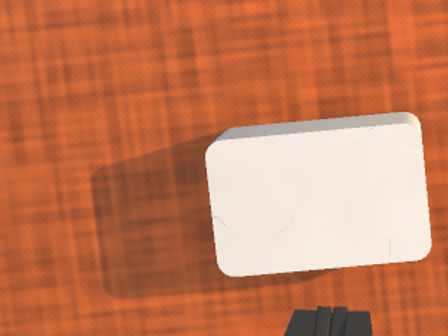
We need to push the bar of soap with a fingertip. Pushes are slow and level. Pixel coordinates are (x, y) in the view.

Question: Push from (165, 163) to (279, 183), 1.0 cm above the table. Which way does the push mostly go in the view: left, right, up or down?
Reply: right

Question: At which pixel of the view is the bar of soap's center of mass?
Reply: (322, 191)

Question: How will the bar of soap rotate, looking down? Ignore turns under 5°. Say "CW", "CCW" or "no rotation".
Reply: no rotation
